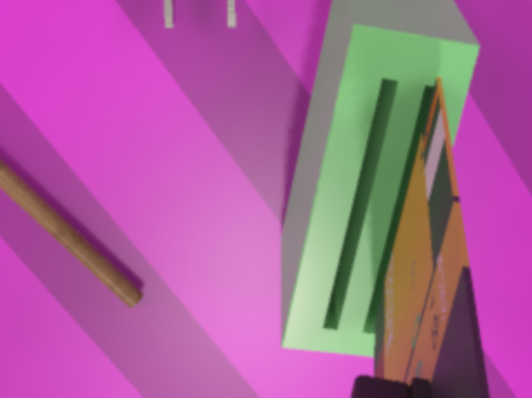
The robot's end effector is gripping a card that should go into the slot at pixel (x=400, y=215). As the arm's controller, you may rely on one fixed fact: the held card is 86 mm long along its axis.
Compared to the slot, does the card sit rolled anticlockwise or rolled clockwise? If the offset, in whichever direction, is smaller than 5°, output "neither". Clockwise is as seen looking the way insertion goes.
neither
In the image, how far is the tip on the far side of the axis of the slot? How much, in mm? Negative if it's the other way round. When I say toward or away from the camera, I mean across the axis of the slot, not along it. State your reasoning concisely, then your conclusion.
Tip at (406, 203), slot at (400, 215)
Gap along the axis ≈ 2.0 mm
Pushed straight in, it lands at (405, 198)
Its miss has a component of 15.2 px nearer to the camera
Scale that way ≈ 4.4 px/mm
Offset = 15.2 / 4.4 = 3.5 mm
Final answer: -3.5
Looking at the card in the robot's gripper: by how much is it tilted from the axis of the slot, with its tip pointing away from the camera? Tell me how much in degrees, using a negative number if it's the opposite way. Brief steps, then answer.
Tip at (406, 203)
30 mm back along its center line: (409, 297)
If it were straight, that would be at (432, 303)
The difference has a component of 10.9 px nearer to the camera
At about 5.16 px/mm, that's 10.9 / 5.16 = 2.1 mm
Its rear end leans asin(2.1 / 30) = 4° that way, so its tip points further from the camera
Final answer: 4
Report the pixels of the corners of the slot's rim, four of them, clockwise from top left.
(425, 85), (441, 87), (377, 334), (362, 332)
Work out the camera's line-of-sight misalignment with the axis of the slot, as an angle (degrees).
33
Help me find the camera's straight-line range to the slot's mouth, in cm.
17.9 cm
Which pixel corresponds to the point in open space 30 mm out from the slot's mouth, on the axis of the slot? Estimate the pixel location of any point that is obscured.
(423, 315)
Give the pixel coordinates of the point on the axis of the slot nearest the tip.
(401, 220)
